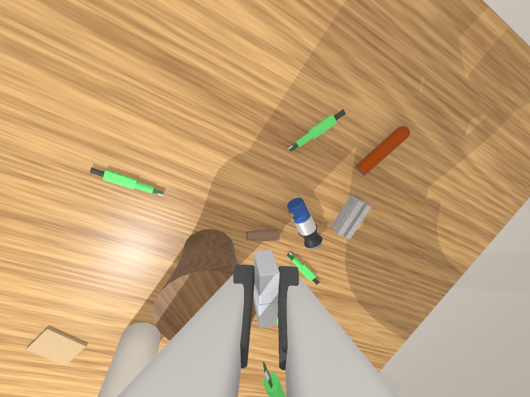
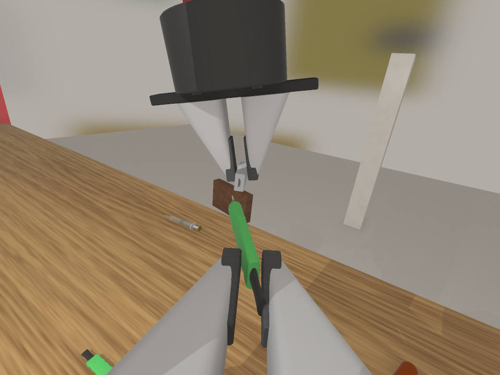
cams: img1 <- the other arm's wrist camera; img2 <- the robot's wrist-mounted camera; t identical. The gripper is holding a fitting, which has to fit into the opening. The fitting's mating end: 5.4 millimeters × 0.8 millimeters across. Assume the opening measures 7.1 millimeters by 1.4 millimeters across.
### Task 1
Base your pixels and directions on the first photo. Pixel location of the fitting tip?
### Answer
(264, 367)
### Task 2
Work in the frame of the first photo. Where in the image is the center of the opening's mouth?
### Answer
(264, 313)
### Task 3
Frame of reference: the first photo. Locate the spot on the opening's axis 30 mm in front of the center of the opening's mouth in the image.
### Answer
(263, 363)
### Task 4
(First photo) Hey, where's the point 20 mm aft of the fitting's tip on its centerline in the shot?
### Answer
(276, 394)
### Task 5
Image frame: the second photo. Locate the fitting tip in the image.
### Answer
(232, 199)
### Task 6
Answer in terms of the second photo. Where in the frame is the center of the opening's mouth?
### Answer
(239, 183)
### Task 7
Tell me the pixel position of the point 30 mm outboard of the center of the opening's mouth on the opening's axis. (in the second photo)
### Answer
(231, 205)
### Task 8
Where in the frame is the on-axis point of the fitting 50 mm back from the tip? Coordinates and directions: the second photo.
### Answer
(248, 259)
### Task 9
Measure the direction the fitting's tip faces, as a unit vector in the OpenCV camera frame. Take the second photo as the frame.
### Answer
[-0.18, -0.39, 0.90]
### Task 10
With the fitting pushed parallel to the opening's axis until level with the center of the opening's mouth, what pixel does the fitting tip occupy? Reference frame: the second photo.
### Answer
(239, 179)
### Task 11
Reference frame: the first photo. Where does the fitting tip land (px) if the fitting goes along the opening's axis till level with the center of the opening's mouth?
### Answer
(266, 319)
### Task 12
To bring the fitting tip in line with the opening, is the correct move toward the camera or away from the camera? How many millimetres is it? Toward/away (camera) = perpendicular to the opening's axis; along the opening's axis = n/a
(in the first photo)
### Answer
away, 2.7 mm
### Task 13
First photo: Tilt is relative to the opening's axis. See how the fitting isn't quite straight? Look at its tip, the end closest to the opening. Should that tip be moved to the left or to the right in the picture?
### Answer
Right
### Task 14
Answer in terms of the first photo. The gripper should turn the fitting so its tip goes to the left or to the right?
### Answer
So the tip goes to the right.
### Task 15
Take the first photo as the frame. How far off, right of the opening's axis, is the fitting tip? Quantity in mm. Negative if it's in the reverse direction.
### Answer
0.6
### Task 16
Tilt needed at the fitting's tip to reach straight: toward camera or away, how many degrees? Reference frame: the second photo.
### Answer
Toward, 7.2°
